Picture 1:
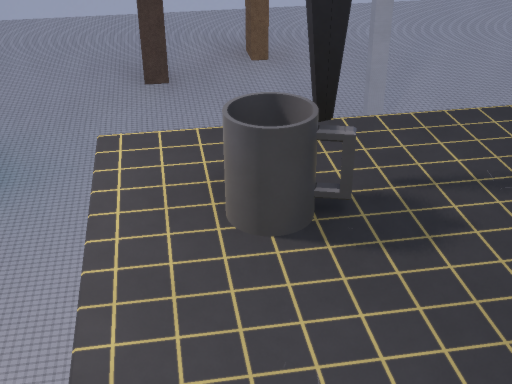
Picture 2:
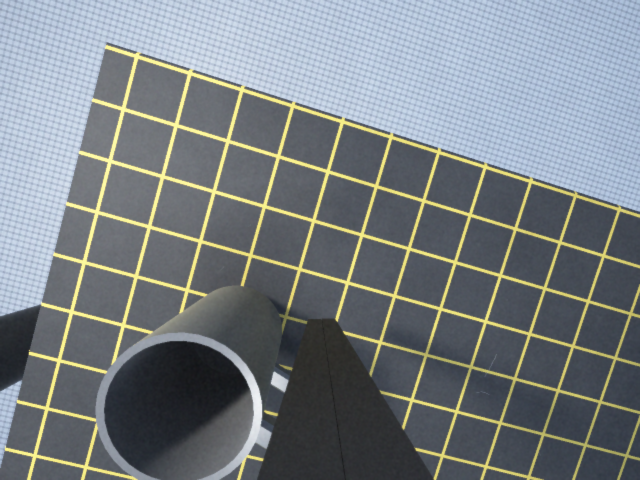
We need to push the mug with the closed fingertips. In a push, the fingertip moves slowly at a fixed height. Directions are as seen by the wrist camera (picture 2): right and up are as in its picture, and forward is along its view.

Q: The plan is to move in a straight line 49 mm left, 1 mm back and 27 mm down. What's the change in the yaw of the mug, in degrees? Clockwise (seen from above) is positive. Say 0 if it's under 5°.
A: 0

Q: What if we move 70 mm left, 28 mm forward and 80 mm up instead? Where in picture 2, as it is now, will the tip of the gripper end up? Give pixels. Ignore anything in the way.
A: [213, 187]
